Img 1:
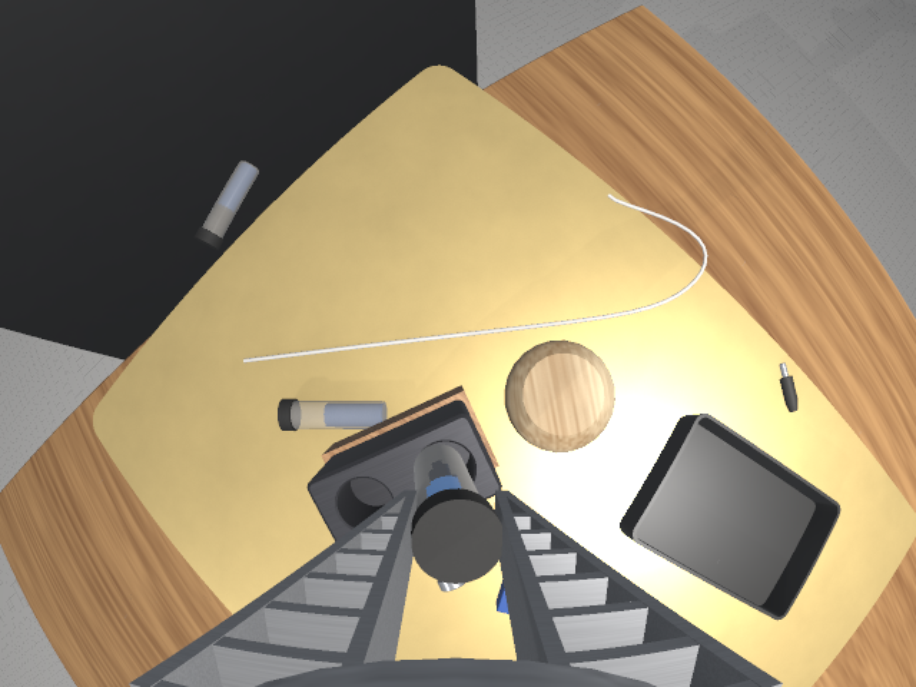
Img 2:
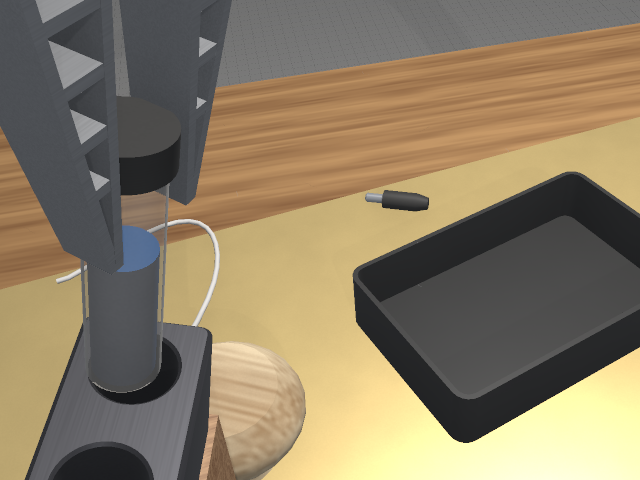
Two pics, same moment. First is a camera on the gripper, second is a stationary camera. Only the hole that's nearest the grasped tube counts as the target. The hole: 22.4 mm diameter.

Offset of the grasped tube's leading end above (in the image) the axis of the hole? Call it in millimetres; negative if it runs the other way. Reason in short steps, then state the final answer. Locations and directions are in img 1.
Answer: Tip at [438, 467], hole at [445, 470]
Gap along the axis ≈ 1.8 mm
Pushed straight in, it lands at [438, 466]
Its miss has a component of 3.9 px toward the top of the picture
Scale that way ≈ 2.5 px/mm
Offset = 3.9 / 2.5 = 1.6 mm
Answer: 1.6
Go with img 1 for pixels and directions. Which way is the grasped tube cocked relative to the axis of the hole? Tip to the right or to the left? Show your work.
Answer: Tip at [438, 467]
50 mm back along its center line: [450, 512]
If it were straight, that would be at [438, 511]
The difference has a component of 11.5 px to the right
At about 3.53 px/mm, that's 11.5 / 3.53 = 3.3 mm
Its rear end leans asin(3.3 / 50) = 4° that way, so its tip points to the left
Answer: Left
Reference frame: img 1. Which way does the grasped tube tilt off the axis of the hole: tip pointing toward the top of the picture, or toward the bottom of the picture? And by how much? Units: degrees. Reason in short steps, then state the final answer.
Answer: Tip at [438, 467]
50 mm back along its center line: [450, 512]
If it were straight, that would be at [438, 511]
The difference has a component of 0.7 px toward the bottom of the picture
At about 3.26 px/mm, that's 0.7 / 3.26 = 0.2 mm
Its rear end leans asin(0.2 / 50) = 0° that way
Answer: 0°
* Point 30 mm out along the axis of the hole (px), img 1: [446, 493]
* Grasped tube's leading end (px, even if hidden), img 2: [123, 366]
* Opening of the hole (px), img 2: [135, 366]
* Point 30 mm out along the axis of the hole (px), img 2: [130, 286]
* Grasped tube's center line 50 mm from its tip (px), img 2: [123, 213]
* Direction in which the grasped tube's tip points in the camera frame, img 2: [-0.16, 0.76, 0.63]
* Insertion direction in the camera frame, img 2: [-0.12, 0.73, 0.67]
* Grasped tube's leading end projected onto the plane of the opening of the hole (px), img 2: [123, 370]
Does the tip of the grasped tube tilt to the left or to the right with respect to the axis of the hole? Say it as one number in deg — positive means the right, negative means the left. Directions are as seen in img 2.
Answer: -3
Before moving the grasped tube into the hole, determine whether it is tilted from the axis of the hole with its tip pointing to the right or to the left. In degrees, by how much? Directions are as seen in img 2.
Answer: Left, 3°
